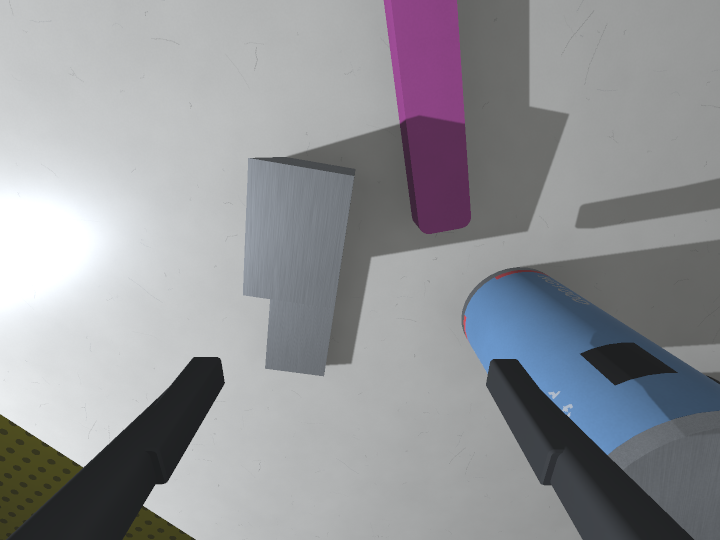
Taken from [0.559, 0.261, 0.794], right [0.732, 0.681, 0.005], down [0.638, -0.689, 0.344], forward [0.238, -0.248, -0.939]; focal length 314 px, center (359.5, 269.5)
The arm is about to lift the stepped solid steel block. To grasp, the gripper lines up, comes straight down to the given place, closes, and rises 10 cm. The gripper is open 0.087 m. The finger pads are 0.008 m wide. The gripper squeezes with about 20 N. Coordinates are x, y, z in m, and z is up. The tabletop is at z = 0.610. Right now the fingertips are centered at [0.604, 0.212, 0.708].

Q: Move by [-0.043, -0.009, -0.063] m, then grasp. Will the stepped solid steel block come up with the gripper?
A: Yes

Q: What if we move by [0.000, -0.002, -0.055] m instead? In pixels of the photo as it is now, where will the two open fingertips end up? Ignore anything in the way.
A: [266, 301] and [441, 302]

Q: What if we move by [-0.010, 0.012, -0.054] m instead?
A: [266, 269] and [449, 271]

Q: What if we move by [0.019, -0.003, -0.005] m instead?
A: [267, 396] and [509, 397]

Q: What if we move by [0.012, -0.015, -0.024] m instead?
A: [248, 372] and [455, 373]

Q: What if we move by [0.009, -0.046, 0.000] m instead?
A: [173, 459] and [407, 460]
